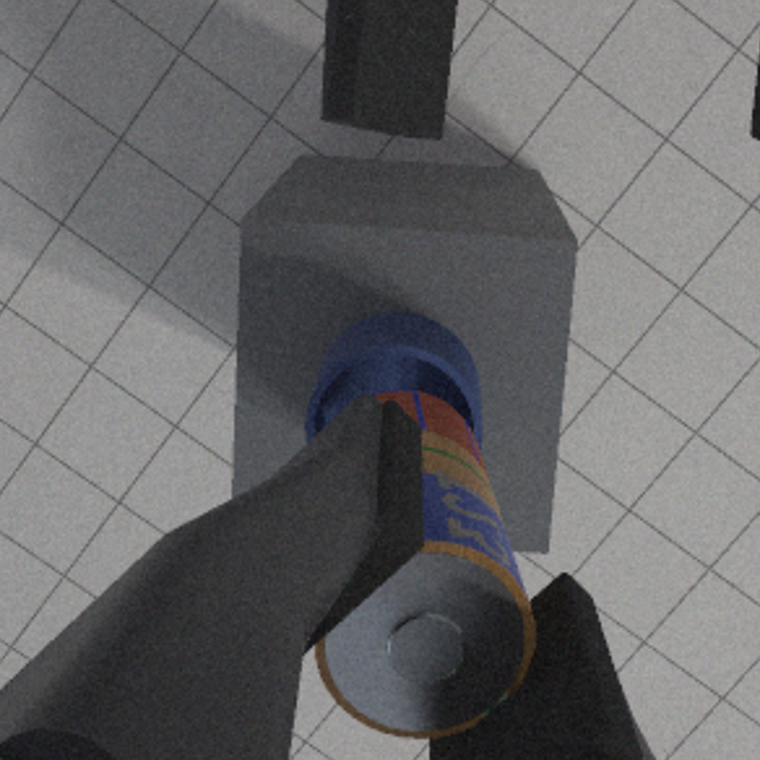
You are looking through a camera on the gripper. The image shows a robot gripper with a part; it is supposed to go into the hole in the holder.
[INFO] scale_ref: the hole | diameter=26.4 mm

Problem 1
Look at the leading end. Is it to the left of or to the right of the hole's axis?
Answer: Right
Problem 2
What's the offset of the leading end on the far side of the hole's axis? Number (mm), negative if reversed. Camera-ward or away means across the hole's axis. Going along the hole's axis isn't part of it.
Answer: 2.0
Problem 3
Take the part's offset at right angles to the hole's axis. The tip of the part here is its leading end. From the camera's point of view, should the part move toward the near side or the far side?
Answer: Toward the near side.
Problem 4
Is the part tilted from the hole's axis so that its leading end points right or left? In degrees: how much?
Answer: 6 deg left
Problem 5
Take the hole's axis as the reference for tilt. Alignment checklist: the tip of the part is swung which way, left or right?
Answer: left
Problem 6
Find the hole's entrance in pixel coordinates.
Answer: (393, 430)
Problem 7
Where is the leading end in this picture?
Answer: (397, 466)
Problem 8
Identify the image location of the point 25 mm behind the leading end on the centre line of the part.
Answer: (409, 541)
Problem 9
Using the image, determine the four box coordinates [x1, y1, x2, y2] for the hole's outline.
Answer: [314, 354, 473, 505]
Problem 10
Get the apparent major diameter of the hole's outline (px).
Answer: 160
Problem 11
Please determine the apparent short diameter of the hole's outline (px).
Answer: 150
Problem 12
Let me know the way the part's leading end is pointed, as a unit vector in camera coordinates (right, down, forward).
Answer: [-0.06, -0.24, 0.97]
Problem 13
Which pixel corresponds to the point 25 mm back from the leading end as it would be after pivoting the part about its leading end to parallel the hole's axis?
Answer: (390, 536)
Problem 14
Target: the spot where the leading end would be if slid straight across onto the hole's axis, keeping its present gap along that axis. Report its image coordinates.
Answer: (391, 453)
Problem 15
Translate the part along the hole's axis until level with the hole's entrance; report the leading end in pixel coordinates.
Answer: (400, 442)
